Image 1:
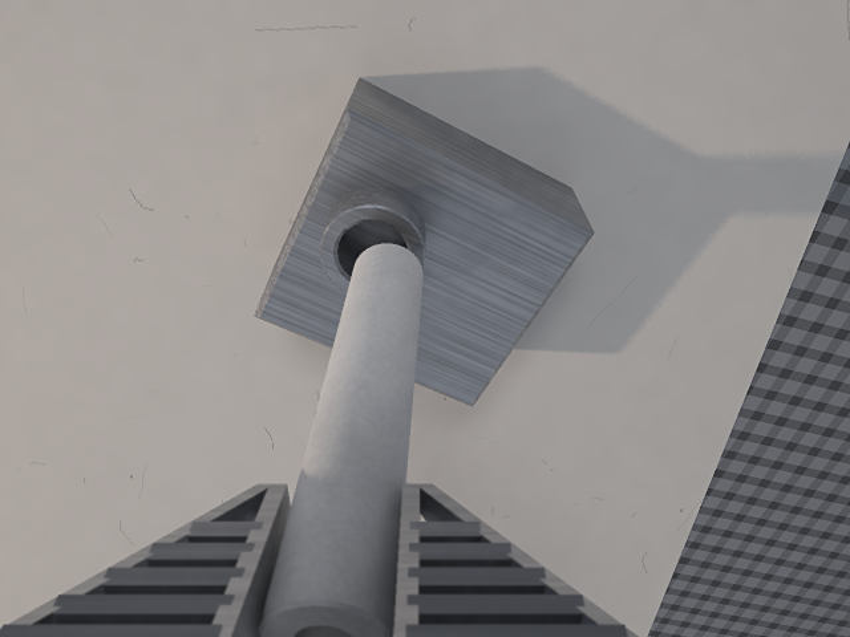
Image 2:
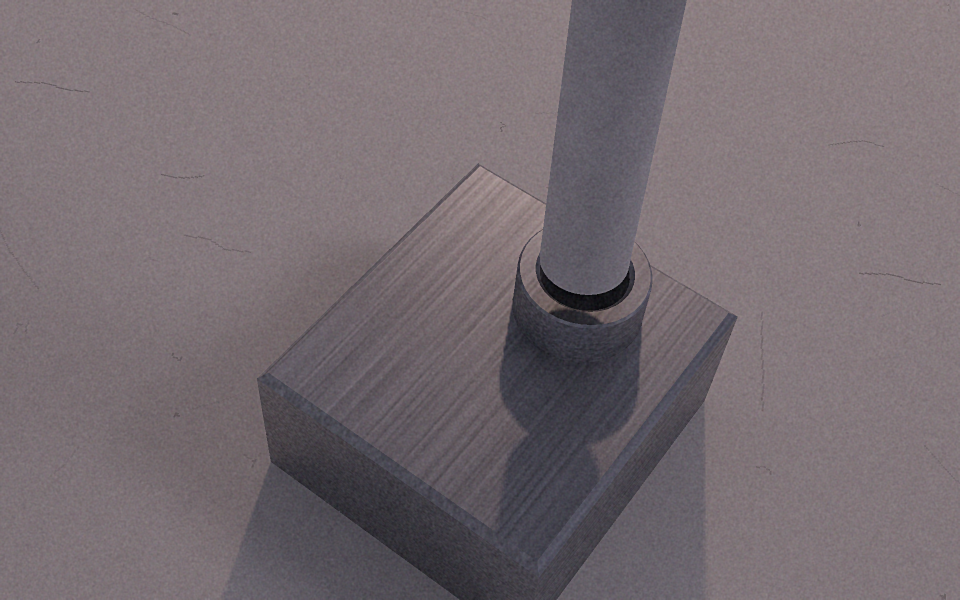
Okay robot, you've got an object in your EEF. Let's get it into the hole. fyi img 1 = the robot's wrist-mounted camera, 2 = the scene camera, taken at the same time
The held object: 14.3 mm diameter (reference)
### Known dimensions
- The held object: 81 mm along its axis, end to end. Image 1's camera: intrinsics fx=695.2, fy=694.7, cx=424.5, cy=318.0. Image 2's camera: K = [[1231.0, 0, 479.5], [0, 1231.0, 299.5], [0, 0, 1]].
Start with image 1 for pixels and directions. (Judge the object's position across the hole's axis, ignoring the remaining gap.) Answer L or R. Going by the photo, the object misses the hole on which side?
R
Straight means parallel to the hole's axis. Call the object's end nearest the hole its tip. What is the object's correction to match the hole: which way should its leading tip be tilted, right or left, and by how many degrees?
Left, 2 degrees
